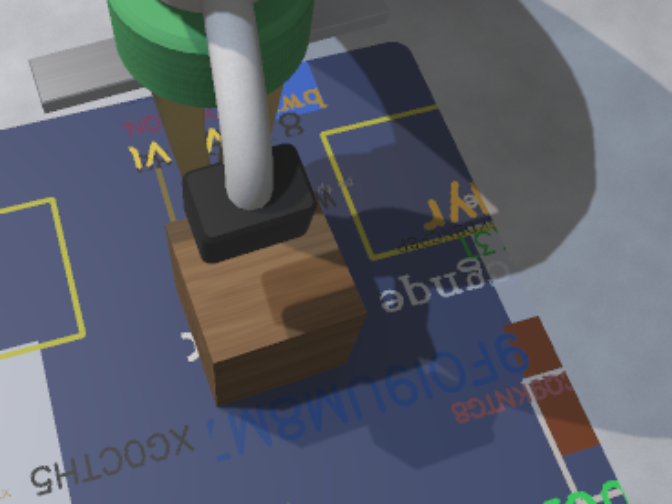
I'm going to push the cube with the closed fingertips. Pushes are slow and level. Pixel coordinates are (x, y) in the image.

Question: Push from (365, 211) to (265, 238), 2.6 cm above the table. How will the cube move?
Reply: It slides, and turns counterclockwise by about 30° (seen from above).
